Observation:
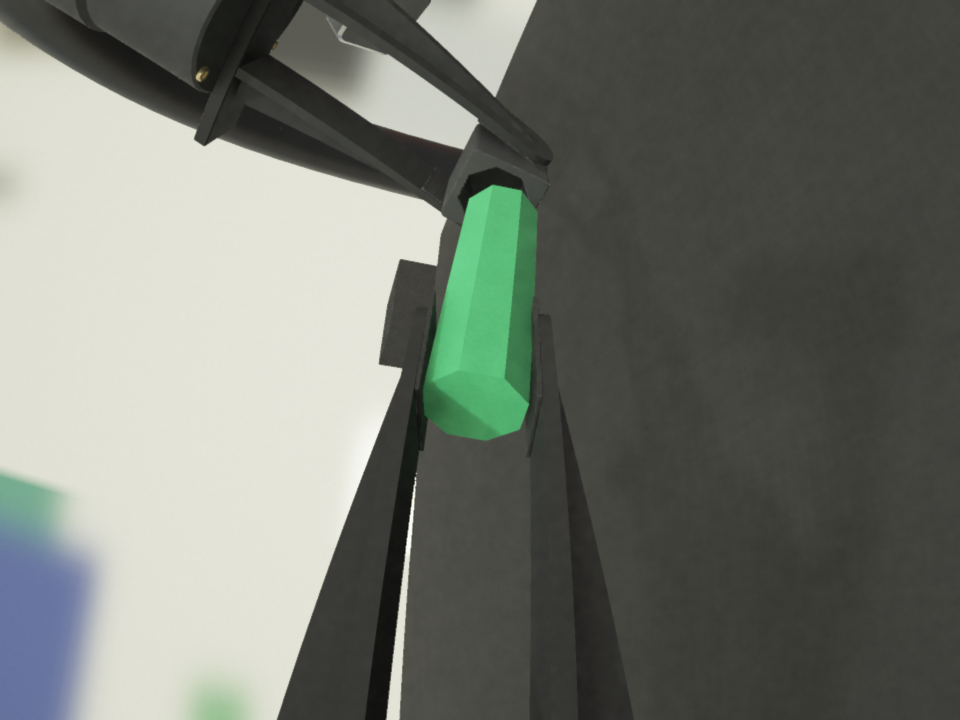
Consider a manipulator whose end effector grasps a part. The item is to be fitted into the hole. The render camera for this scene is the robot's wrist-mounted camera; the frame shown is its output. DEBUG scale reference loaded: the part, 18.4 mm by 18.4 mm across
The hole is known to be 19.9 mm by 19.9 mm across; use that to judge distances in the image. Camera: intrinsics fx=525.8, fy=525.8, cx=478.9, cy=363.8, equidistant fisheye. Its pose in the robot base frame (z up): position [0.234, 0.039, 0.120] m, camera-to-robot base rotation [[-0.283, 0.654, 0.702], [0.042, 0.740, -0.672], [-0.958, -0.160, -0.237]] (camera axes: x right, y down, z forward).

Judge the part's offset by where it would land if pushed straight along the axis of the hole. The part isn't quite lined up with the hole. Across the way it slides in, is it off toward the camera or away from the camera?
toward

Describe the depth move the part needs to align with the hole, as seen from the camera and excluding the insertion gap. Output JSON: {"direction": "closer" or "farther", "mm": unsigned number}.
{"direction": "farther", "mm": 3.6}

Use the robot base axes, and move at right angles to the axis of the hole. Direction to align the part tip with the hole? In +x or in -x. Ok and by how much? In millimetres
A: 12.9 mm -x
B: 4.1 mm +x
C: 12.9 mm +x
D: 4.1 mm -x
B

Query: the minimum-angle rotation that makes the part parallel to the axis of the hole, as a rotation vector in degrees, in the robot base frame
[-2, 0, 1]

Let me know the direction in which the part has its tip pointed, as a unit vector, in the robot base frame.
[-0.02, -0.99, -0.15]

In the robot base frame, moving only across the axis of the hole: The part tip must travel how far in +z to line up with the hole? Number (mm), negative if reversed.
1.3

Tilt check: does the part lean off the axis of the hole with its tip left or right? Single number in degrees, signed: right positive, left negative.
2.7

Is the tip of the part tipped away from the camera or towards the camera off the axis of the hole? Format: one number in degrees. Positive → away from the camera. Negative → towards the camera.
-0.7

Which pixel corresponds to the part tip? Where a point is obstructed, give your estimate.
x=500, y=217

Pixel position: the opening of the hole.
x=494, y=199

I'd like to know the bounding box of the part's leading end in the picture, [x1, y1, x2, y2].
[465, 185, 536, 246]

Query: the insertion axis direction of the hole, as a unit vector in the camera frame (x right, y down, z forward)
[0.06, -0.72, 0.69]

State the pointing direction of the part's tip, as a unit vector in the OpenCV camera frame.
[0.10, -0.72, 0.68]

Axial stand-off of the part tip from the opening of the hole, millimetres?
16.6 mm

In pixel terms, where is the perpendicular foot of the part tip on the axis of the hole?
x=491, y=228

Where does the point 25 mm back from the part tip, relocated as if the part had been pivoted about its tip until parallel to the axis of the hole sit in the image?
x=498, y=270

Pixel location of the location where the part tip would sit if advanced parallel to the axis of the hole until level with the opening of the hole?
x=502, y=189
